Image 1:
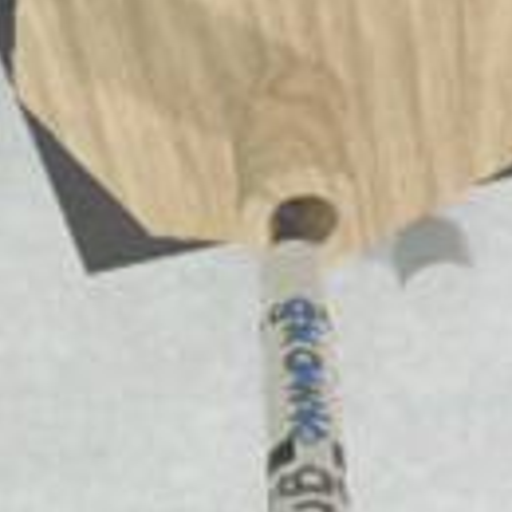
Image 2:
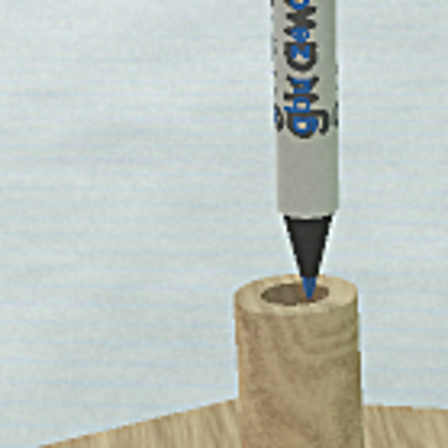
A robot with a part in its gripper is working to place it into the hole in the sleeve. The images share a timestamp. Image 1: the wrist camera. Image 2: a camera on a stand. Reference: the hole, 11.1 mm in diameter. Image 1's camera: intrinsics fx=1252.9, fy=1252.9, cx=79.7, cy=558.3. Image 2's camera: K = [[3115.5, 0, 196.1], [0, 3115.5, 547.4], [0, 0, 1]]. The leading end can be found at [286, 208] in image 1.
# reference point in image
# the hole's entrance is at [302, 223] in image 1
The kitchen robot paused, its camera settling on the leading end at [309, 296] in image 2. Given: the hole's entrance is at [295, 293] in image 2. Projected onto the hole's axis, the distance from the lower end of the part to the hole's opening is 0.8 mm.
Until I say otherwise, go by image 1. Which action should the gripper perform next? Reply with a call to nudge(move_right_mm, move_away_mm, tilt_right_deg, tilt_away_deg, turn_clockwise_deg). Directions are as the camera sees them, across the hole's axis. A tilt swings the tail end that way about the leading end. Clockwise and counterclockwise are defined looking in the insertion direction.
nudge(2.1, 4.0, 1, 5, 0)
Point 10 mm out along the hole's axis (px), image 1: [308, 265]
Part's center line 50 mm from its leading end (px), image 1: [303, 429]
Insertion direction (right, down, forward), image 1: [0.02, -0.80, 0.59]
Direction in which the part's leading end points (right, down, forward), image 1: [0.06, -0.75, 0.65]
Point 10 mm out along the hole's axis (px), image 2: [292, 234]
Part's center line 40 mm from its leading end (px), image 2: [305, 57]
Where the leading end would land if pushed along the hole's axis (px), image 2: [309, 301]
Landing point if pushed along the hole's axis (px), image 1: [286, 205]
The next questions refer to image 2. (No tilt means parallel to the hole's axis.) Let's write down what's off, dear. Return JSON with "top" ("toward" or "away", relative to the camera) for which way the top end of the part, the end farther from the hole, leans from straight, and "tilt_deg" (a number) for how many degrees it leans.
{"top": "toward", "tilt_deg": 5}
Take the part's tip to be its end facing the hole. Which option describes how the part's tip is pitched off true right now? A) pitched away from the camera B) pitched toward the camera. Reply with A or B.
A
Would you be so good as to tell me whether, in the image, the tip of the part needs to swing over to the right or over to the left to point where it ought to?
It needs to swing 2° over to the right.
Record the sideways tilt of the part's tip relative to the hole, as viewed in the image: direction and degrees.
Left, 2°
